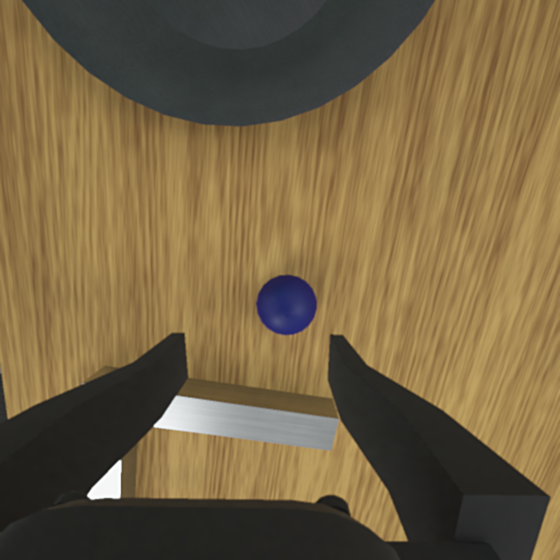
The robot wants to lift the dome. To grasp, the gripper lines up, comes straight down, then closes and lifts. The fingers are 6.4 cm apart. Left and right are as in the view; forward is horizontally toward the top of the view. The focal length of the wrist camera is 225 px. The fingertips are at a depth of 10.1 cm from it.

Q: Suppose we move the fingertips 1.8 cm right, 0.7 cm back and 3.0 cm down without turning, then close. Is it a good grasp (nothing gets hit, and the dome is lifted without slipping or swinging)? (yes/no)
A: no
